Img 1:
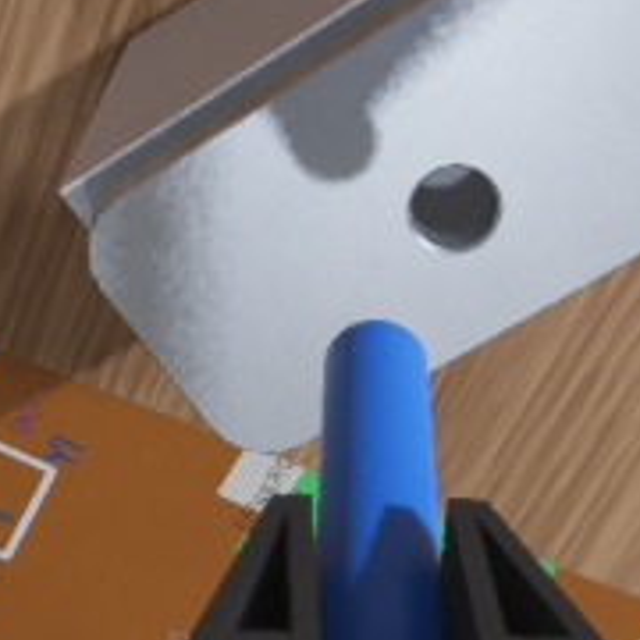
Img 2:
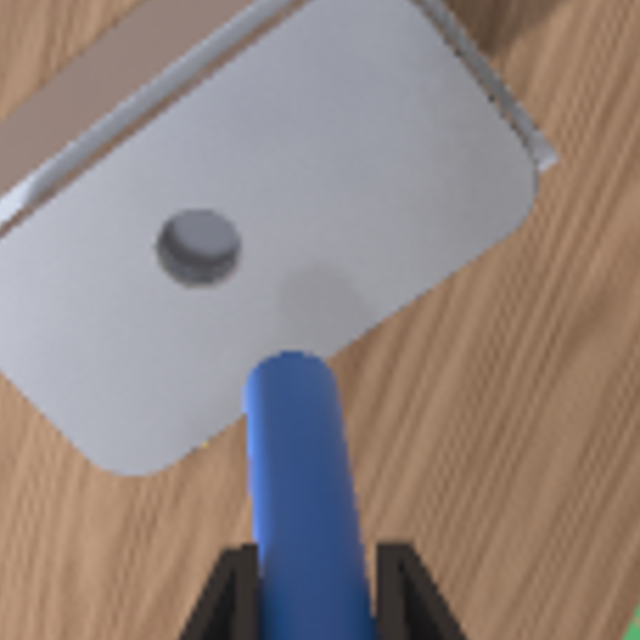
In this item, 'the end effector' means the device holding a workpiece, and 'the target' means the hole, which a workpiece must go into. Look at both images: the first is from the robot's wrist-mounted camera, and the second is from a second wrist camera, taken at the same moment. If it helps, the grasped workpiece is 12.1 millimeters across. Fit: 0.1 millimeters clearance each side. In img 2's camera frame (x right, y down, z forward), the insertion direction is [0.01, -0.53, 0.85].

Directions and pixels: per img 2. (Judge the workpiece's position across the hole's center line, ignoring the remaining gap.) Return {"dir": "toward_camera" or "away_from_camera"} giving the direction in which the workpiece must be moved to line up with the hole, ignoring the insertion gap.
{"dir": "away_from_camera"}
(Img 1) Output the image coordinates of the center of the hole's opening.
[454, 210]
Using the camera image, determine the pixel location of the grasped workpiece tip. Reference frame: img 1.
[375, 360]
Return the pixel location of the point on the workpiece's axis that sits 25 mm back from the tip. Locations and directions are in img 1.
[376, 475]
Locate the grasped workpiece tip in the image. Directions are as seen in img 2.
[290, 387]
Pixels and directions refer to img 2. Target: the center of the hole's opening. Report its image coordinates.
[200, 249]
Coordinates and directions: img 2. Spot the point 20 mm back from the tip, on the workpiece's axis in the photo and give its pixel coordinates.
[300, 471]
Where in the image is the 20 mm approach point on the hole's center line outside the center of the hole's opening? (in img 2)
[194, 311]
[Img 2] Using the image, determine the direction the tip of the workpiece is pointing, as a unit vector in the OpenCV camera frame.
[-0.04, -0.53, 0.85]
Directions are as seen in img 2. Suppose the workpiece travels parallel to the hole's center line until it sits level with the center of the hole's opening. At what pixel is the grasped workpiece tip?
[288, 240]
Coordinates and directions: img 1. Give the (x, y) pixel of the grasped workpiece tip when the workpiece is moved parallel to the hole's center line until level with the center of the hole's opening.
[358, 211]
